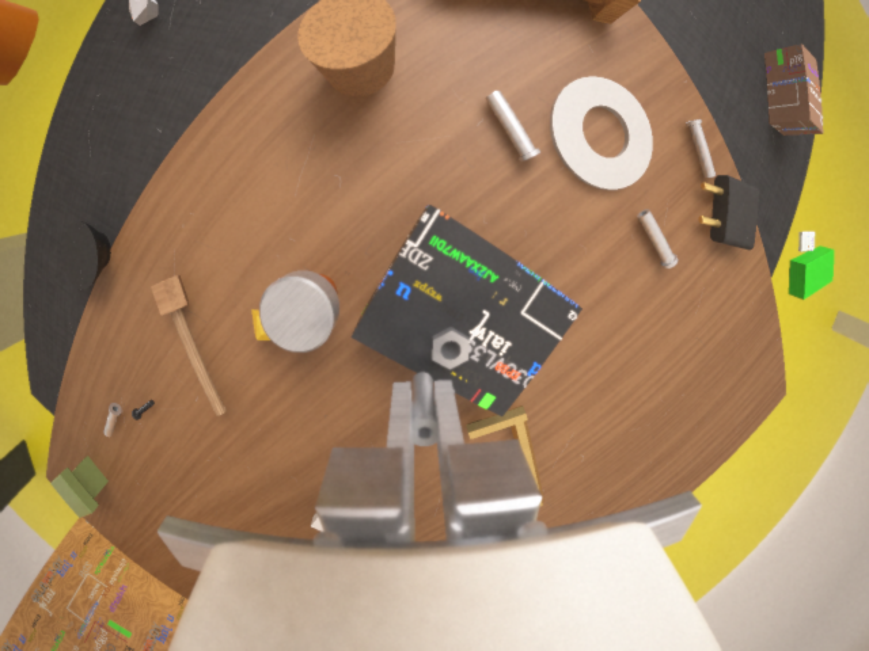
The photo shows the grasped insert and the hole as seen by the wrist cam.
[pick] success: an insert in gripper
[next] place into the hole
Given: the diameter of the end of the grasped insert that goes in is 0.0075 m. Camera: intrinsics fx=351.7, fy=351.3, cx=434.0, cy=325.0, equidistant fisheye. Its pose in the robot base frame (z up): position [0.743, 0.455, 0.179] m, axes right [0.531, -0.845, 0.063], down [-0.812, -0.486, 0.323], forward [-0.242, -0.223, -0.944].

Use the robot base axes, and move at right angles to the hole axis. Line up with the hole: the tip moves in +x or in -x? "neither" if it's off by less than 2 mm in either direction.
+x
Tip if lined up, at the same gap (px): (452,355)
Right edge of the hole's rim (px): (461,348)
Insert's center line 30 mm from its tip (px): (424,428)
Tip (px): (422,381)
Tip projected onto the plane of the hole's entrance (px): (422,375)
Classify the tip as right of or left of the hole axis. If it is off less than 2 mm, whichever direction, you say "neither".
Left
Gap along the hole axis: 4.4 mm
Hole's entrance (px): (450,350)
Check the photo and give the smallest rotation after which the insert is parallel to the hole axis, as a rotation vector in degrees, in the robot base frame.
[1, 0, 0]
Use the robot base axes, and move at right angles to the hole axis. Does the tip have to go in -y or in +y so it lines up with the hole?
-y
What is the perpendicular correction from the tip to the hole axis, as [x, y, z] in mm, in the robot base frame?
[14.6, -3.7, 0.0]
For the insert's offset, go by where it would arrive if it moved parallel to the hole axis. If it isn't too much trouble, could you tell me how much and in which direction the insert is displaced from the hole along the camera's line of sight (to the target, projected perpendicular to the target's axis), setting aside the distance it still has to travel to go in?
8.7 mm away from the camera
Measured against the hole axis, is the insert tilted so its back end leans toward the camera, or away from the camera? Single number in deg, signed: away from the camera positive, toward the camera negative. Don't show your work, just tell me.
0
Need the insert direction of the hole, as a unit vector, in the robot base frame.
[0.00, 0.00, -1.00]
